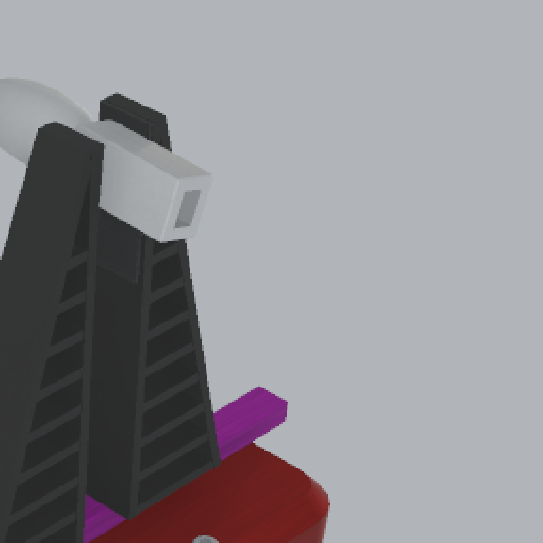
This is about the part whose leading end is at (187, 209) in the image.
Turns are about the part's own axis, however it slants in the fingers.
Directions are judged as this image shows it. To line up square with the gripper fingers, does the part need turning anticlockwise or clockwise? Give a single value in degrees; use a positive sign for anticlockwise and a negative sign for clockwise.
14
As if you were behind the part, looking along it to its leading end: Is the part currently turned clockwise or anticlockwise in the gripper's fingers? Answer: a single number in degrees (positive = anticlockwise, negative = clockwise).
14
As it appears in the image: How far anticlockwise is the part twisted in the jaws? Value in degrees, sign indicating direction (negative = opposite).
-14
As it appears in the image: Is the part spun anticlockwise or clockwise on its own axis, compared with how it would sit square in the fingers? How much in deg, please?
14 degrees clockwise
